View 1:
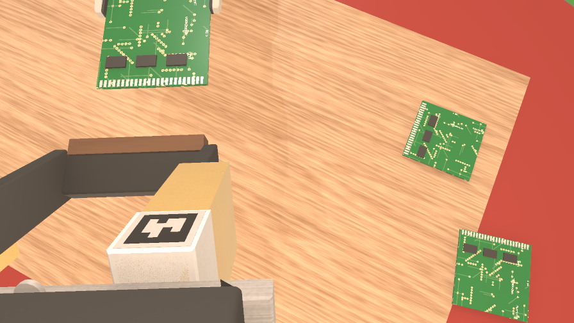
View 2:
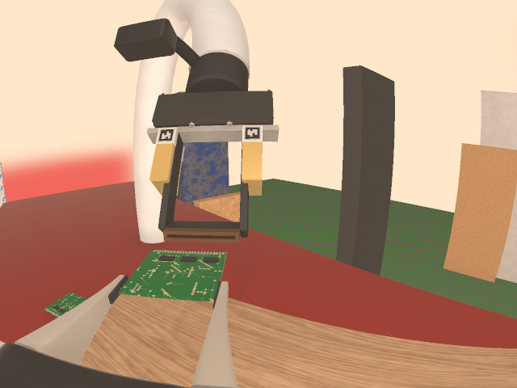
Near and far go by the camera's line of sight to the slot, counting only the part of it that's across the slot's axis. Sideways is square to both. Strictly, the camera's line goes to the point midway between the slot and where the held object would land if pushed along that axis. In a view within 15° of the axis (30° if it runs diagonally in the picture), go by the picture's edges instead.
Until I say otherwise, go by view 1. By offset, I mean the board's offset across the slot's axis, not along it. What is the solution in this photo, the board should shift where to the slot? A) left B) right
A
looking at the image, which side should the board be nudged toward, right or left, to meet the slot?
left
